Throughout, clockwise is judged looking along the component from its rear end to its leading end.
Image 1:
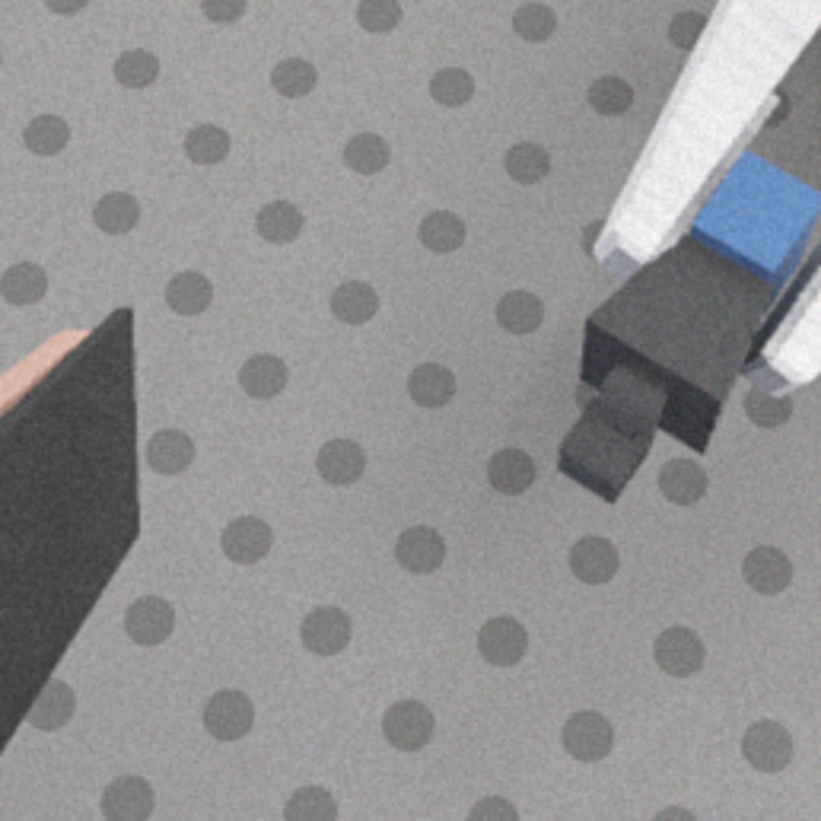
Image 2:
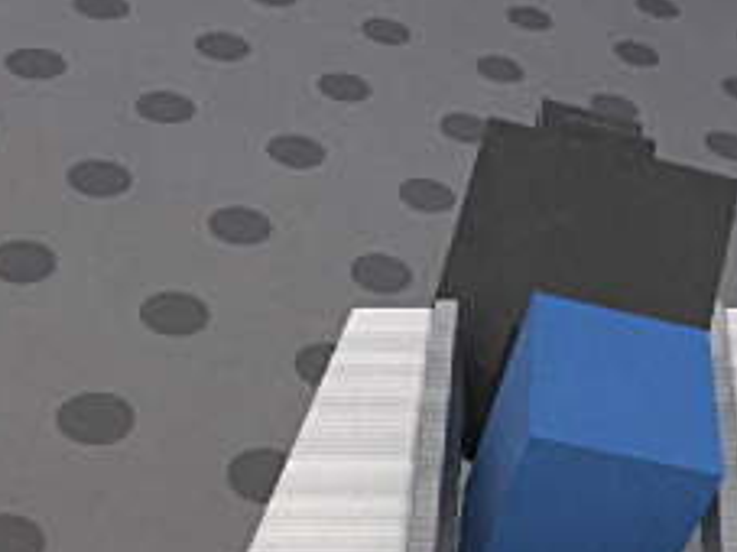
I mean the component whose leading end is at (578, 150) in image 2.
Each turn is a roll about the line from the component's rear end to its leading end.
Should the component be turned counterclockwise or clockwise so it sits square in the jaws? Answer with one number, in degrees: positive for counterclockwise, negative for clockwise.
17

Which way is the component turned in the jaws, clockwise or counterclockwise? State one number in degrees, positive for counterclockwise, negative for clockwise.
-17
